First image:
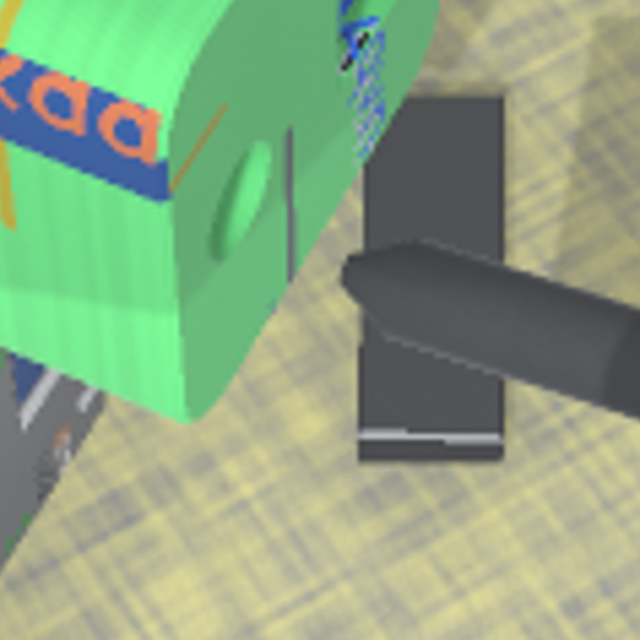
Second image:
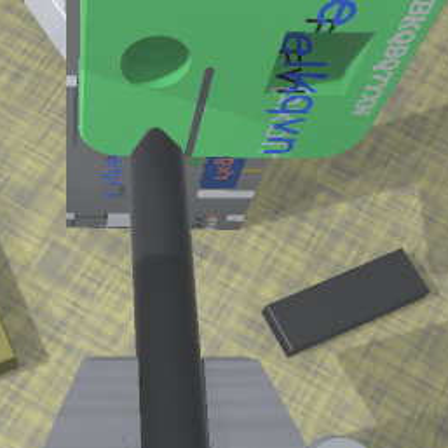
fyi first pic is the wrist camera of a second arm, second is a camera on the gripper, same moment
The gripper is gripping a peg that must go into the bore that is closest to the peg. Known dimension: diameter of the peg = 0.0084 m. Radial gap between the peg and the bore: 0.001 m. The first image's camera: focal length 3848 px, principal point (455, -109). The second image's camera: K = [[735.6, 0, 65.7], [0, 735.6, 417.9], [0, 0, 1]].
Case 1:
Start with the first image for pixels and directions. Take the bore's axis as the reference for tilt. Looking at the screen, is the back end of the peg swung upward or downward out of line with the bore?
upward
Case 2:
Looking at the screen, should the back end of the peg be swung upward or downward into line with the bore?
downward
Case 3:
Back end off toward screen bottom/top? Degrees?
Toward screen top, 4°
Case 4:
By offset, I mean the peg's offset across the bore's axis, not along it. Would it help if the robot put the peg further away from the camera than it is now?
No
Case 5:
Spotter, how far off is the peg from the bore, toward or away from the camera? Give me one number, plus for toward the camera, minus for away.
-3 mm
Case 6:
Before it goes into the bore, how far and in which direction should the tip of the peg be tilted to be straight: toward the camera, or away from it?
5° toward the camera
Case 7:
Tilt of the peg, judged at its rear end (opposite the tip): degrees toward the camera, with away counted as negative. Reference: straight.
5°
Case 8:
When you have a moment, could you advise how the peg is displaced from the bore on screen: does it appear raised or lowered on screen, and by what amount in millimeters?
Lowered, 2 mm
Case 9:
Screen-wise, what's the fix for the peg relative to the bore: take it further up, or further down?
Take it further up on the screen.
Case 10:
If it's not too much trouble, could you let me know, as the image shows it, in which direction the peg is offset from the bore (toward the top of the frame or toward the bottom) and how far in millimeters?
Toward the bottom of the frame, 2 mm
